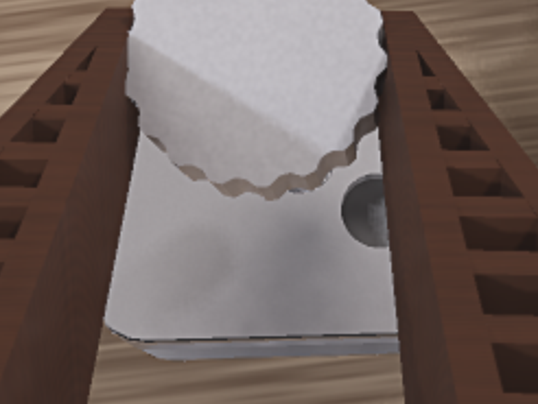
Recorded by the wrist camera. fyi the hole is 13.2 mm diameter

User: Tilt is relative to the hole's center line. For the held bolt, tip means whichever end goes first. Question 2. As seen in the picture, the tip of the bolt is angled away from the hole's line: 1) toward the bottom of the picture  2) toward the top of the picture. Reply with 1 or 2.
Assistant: 2

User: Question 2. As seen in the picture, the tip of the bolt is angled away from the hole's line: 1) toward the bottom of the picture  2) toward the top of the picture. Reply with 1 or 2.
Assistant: 2

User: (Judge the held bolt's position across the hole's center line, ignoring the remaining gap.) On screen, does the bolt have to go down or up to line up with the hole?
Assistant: Down

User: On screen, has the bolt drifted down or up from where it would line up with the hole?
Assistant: Up

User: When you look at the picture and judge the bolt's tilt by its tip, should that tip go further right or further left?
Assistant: The tip should go further left.

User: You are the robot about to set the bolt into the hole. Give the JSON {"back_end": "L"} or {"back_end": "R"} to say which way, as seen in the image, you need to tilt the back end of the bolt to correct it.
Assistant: {"back_end": "R"}

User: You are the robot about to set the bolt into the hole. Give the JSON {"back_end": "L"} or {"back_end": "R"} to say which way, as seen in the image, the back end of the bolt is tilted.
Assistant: {"back_end": "L"}

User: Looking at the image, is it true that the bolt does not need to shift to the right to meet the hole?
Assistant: No
